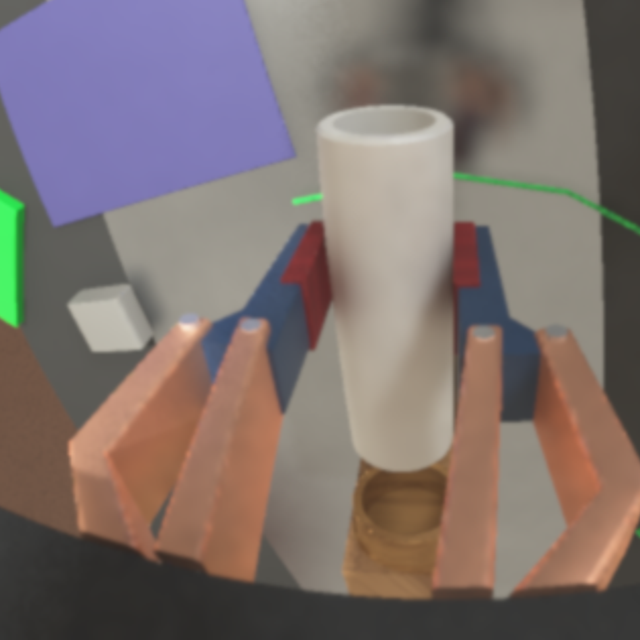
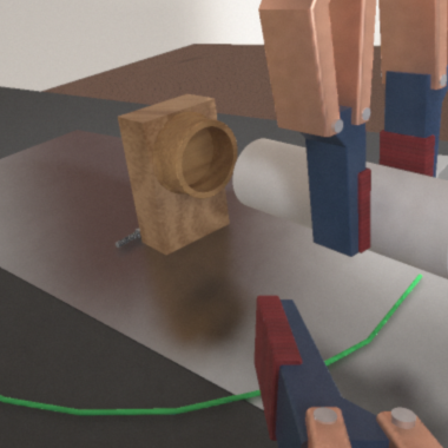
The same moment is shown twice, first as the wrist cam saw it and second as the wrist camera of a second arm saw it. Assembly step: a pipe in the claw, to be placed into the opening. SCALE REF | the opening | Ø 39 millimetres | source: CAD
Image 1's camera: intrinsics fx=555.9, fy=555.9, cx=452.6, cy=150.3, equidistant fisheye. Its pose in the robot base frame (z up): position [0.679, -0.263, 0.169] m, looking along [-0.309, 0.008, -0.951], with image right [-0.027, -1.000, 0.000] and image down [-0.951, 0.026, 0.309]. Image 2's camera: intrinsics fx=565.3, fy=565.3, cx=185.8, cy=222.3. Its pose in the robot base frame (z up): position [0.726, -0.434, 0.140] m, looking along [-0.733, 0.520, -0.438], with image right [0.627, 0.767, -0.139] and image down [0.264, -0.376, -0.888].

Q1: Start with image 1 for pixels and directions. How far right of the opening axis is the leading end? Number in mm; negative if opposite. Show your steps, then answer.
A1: Leading end at (402, 434), opening at (408, 497)
Gap along the axis ≈ 41.6 mm
Pushed straight in, it lands at (408, 499)
Its miss has a component of 0.7 px left
Scale that way ≈ 2.45 px/mm
Offset = 0.7 / 2.45 = 0.3 mm
=> -0.3
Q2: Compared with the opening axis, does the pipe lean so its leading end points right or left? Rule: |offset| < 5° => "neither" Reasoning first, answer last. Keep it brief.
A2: Leading end at (402, 434)
50 mm back along its center line: (394, 326)
If it were straight, that would be at (394, 326)
The difference has a component of 0.1 px left
At about 3.2 px/mm, that's 0.1 / 3.2 = 0.0 mm
Its rear end leans asin(0.0 / 50) = 0° that way
=> neither
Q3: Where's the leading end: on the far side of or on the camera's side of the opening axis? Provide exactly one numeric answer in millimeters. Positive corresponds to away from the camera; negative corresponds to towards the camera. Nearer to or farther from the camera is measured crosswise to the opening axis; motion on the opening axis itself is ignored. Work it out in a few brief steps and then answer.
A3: Image 1: leading end at (402, 434), opening at (408, 497)
Image 2: leading end at (258, 173), opening at (208, 159)
Let g be the gap along the axis, d the offset away from image 1's camera, and s the offset to the right in image 1
s ≈ -0.3 mm
In image 1 it looks 23.9 mm out along the axis: 0.59 g + 0.8 d = 23.9
In image 2 it looks -1.0 mm across the axis (down is positive): 0.78 d + 0.62 s = -1.0
Solving: g = 41.9 mm, d = -1.0 mm
=> -1.0
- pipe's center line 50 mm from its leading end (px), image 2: (335, 195)
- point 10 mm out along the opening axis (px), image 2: (219, 163)
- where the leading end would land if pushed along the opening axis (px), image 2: (208, 158)
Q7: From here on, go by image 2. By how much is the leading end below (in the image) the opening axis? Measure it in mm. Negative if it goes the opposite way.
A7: -1.0
